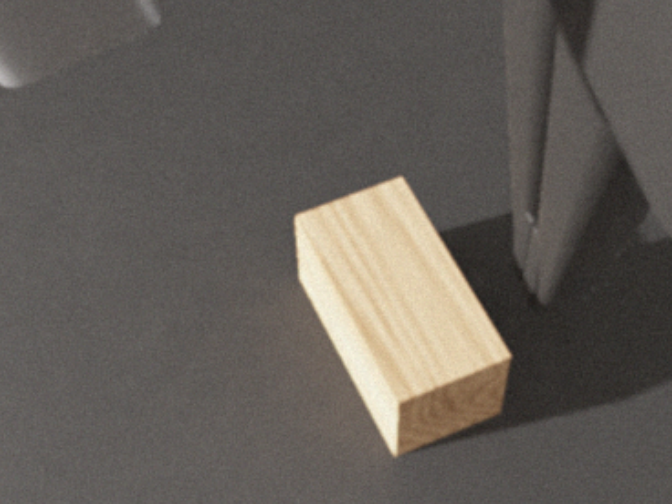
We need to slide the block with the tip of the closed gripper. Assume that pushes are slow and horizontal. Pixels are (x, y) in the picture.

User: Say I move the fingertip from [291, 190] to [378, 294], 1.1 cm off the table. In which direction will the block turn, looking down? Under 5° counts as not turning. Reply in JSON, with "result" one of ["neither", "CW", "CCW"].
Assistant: {"result": "neither"}
